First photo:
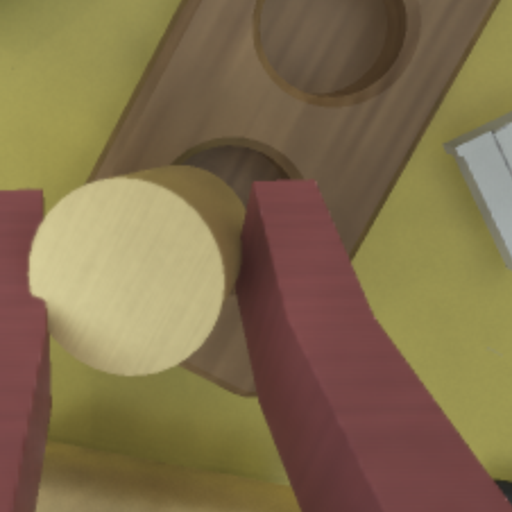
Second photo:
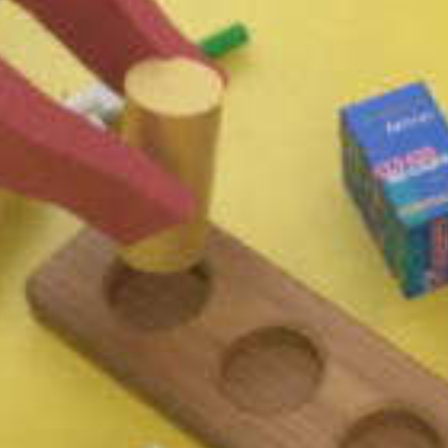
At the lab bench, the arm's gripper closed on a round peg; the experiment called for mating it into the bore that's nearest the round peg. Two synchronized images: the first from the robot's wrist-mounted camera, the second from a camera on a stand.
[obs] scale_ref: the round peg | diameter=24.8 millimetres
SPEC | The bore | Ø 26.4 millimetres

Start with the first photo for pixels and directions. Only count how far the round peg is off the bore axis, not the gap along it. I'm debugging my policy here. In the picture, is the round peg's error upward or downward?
Downward
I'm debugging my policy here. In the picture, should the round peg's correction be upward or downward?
Upward
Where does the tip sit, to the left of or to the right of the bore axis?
left
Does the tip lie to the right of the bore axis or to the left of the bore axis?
left
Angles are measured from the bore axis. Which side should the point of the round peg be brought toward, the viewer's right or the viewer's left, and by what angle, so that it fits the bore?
The viewer's left, 16.6°
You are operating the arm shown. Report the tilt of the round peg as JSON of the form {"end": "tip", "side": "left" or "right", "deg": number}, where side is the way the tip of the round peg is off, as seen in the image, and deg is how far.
{"end": "tip", "side": "right", "deg": 16.6}
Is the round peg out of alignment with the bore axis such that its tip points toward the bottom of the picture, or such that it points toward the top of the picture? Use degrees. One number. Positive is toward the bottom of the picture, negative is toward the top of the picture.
5.7
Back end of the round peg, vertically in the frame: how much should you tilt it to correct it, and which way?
5.7°, down
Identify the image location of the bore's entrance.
[231, 216]
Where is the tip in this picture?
[179, 233]
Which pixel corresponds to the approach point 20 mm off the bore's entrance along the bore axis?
[257, 241]
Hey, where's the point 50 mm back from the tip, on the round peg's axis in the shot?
[124, 275]
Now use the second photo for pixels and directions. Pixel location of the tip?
[159, 242]
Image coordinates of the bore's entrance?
[158, 285]
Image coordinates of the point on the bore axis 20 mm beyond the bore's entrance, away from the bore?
[149, 240]
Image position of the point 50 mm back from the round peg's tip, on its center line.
[174, 89]
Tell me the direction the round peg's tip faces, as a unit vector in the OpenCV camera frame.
[-0.14, 0.79, 0.59]
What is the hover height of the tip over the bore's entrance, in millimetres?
4.9 mm
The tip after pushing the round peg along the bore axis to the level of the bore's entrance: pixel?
[161, 253]
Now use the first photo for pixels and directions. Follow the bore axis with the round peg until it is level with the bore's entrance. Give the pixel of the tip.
[175, 227]
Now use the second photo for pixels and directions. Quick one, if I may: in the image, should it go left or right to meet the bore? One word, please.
left
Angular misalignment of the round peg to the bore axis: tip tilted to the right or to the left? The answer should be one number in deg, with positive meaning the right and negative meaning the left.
-12.2
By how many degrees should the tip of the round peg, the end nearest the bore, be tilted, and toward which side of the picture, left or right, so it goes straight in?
12.2° to the right
